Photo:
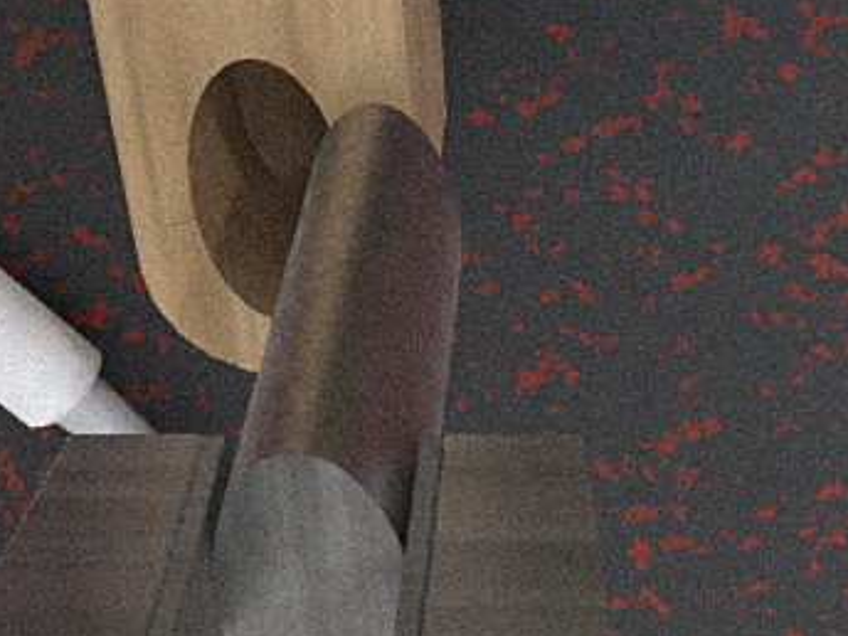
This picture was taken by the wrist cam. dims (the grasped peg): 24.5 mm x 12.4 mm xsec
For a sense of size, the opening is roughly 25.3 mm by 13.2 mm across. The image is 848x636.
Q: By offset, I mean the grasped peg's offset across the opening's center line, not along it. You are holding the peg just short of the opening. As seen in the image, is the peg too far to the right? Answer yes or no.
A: Yes
